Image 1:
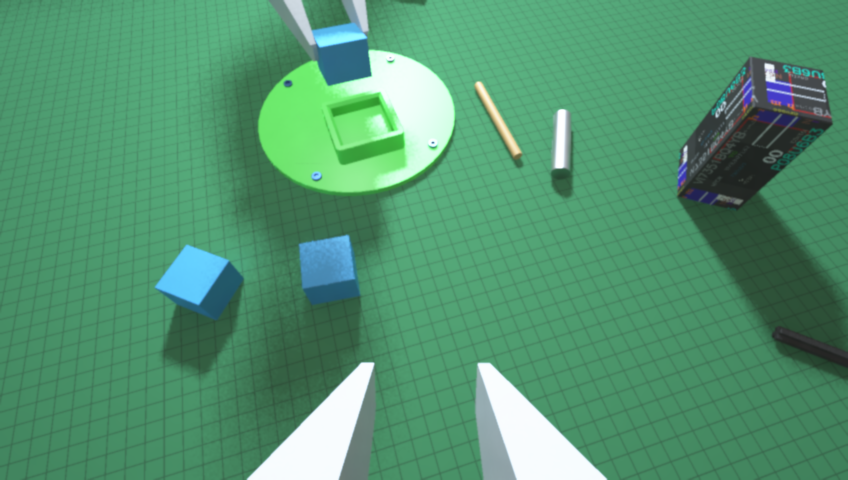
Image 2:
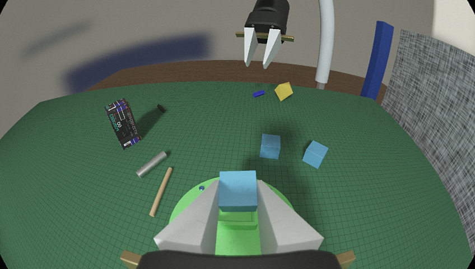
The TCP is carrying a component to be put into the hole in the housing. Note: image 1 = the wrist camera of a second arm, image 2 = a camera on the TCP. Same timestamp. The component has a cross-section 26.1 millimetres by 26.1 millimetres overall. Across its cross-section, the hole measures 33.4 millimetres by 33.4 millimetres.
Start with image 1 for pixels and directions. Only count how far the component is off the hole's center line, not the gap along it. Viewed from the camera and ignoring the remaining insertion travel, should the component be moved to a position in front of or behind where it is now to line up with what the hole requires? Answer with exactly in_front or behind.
in_front
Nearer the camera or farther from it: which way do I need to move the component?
Nearer the camera.
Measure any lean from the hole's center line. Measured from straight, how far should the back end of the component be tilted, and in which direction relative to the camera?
15°, toward the camera
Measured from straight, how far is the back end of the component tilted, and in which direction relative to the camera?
15°, away from the camera
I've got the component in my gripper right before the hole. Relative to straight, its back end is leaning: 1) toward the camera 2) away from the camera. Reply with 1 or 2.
2
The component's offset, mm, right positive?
-5 mm
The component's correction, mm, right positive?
5 mm
